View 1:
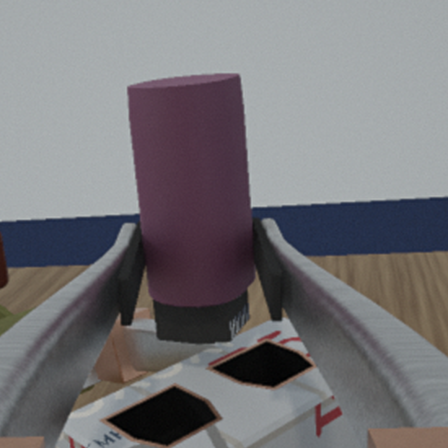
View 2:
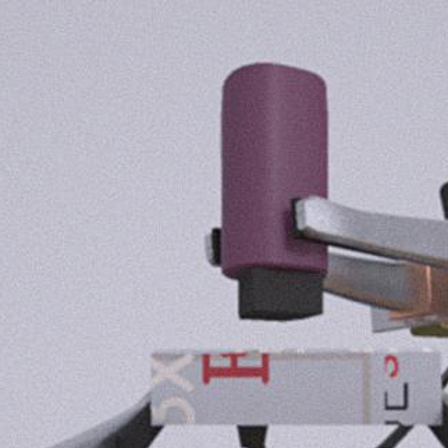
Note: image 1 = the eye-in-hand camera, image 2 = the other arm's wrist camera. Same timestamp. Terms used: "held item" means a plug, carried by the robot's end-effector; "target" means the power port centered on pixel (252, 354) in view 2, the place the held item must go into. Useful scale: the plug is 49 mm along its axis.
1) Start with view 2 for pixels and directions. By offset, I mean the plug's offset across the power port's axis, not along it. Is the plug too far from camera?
No
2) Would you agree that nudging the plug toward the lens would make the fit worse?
Yes
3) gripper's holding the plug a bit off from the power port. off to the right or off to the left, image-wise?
to the right
